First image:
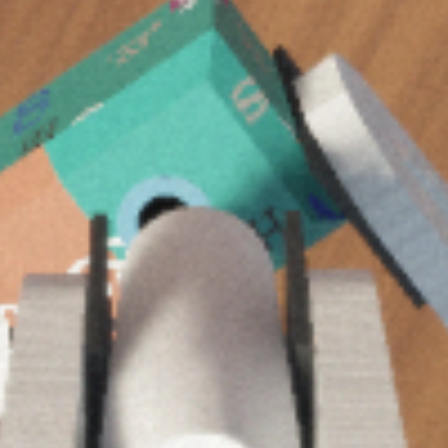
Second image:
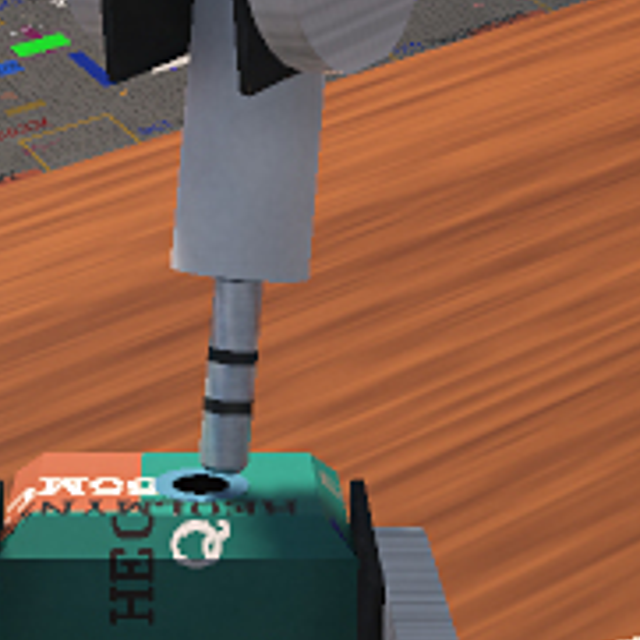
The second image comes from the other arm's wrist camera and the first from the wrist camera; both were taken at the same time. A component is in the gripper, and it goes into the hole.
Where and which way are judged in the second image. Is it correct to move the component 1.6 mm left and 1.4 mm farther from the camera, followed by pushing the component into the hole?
Not yet. Swing the component's back end 4.8° left and 7.8° closer to the camera, pivoting on its tip. Then make that move, and slide it straight in.
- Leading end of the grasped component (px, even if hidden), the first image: (196, 235)
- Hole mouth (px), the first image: (165, 222)
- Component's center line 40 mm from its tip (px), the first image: (199, 404)
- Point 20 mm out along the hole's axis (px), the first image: (165, 344)
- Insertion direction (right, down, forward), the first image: [0.00, -0.14, 0.99]
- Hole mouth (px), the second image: (200, 484)
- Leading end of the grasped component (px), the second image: (222, 470)
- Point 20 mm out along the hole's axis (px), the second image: (201, 209)
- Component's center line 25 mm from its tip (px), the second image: (252, 118)
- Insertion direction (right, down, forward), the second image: [0.00, 1.00, 0.09]
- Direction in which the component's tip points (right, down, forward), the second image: [-0.09, 1.00, -0.04]
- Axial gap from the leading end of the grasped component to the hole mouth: 1.5 mm
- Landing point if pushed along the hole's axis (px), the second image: (222, 492)
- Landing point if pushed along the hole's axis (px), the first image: (196, 226)
